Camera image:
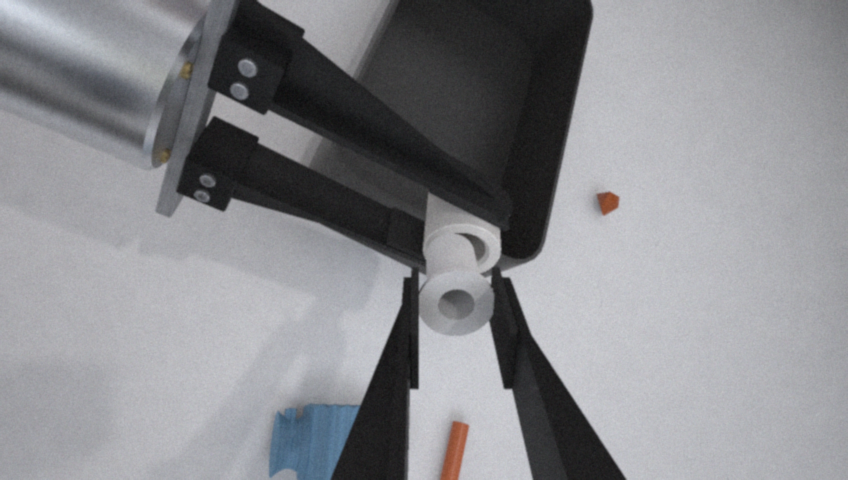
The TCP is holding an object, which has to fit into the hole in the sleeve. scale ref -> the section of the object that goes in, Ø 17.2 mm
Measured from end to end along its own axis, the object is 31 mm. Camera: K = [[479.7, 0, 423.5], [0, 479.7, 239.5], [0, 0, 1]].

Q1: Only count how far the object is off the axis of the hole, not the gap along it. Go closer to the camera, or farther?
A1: Farther.
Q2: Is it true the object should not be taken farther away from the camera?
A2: No
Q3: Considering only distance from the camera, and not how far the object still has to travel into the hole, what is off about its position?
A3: It is too close to the camera
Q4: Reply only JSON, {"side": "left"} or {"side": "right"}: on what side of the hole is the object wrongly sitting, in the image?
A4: {"side": "left"}
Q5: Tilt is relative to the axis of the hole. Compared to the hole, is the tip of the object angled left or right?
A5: Left.
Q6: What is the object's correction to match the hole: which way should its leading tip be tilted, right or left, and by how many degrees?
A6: Right, 5 degrees
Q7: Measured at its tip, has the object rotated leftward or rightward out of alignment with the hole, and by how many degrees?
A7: Leftward, 5°
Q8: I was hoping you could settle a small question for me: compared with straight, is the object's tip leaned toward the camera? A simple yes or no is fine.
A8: No
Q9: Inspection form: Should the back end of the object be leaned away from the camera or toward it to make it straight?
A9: The back end should be leaned 20° away from the camera.
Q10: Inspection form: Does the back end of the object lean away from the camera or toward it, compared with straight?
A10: The back end leans 20° toward the camera.
